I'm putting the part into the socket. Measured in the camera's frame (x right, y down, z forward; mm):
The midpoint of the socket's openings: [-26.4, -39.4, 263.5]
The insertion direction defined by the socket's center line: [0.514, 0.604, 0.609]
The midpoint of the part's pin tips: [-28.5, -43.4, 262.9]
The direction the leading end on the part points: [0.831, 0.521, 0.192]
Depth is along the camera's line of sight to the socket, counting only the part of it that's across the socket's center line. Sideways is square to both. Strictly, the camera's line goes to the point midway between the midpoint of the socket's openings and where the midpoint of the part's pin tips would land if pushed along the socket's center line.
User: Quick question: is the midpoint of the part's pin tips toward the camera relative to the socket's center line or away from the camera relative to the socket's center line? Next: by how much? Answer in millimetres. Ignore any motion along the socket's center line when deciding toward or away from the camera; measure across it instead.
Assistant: 2 mm away

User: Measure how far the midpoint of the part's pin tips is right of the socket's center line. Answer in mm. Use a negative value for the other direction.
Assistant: +1

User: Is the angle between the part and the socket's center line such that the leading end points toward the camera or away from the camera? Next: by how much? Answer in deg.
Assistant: 26° toward

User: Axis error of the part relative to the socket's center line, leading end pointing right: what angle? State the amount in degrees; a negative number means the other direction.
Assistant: +18
